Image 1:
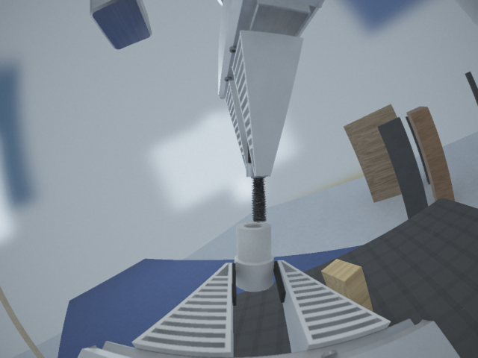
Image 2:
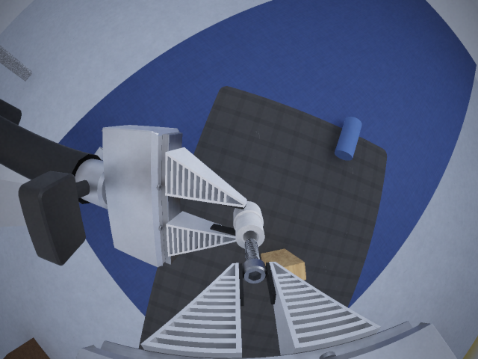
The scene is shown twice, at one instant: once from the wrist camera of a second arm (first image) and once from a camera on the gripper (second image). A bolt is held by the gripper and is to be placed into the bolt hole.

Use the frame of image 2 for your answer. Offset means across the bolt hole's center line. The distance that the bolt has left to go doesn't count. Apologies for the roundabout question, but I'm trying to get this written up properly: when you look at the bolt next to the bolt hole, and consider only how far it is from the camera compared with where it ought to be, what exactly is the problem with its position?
It's too far from the camera
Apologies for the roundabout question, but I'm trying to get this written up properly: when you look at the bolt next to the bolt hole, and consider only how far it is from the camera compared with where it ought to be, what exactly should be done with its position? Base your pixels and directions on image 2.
Move it closer to the camera
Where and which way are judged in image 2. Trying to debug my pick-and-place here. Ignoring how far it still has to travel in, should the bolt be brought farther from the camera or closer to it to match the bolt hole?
Closer
